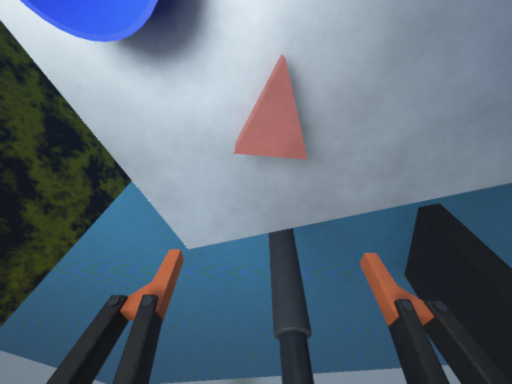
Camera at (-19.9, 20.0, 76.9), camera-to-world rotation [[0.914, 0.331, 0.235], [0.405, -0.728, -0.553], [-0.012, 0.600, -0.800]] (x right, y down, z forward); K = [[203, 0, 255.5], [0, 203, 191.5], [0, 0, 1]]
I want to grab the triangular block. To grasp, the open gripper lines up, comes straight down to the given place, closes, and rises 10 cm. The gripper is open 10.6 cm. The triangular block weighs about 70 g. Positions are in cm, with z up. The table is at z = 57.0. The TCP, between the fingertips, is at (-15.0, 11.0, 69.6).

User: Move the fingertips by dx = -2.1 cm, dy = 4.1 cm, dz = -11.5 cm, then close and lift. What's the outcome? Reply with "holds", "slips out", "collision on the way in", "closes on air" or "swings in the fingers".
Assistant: holds
